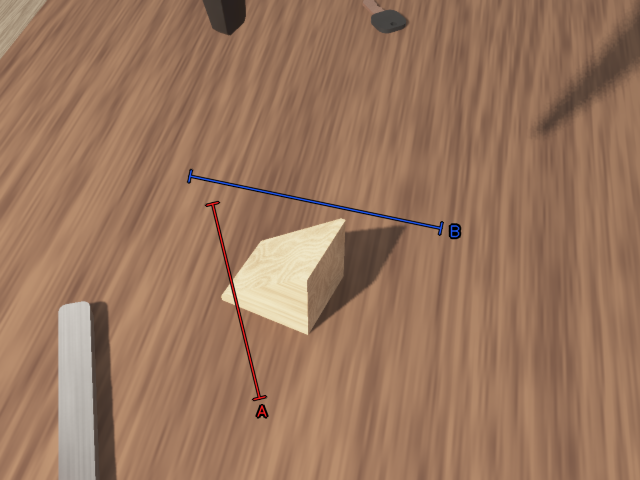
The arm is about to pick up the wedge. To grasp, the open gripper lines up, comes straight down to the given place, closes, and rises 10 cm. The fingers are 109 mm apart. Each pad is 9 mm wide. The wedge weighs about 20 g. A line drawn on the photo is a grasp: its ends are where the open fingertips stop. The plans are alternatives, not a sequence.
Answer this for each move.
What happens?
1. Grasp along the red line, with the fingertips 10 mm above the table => It slips out as the fingers close.
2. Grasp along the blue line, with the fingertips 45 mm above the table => The fingers miss it, and close on air.
